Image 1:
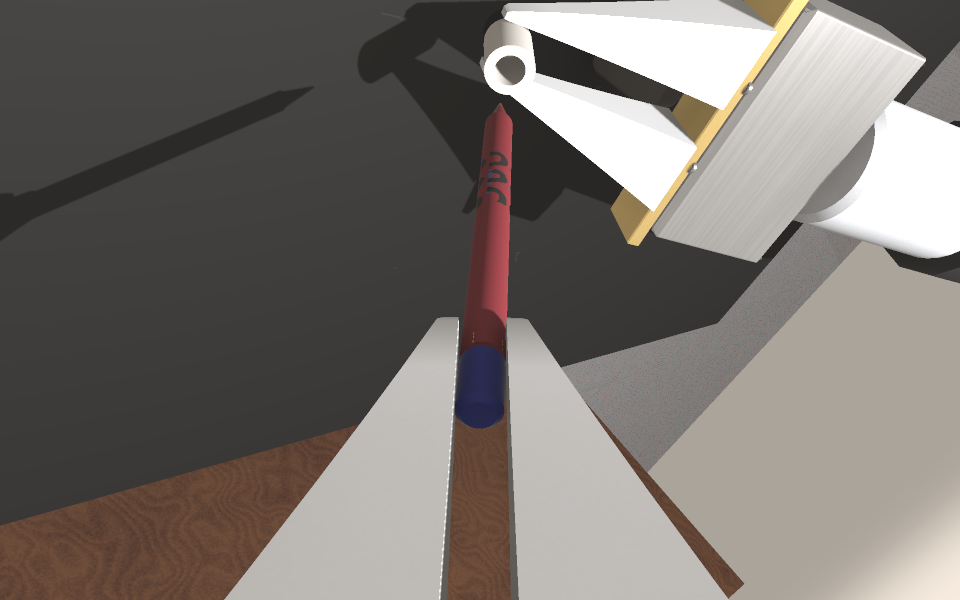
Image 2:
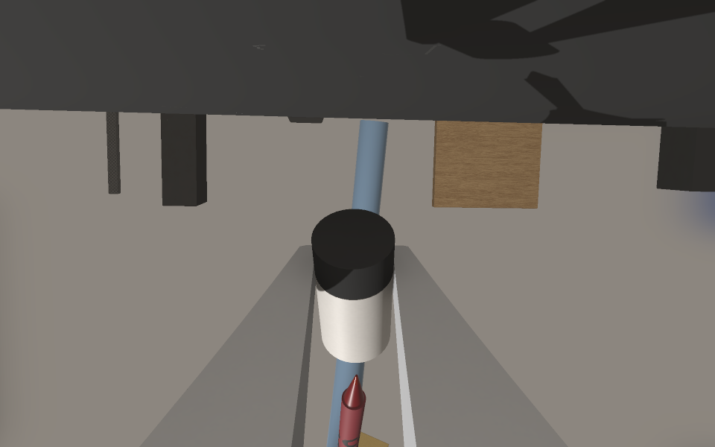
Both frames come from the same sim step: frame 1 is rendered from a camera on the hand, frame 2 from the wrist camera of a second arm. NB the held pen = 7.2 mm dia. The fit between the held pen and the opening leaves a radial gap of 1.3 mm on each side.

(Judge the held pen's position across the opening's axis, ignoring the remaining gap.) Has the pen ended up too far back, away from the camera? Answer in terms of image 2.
Yes
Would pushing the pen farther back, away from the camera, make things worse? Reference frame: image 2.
Yes
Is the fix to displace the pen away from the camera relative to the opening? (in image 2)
No
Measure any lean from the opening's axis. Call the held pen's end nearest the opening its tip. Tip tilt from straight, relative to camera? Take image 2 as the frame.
5° toward the camera.
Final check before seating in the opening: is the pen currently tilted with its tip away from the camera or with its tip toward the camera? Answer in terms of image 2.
It is tilted with its tip 5° toward the camera.
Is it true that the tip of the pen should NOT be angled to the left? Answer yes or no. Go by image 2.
no
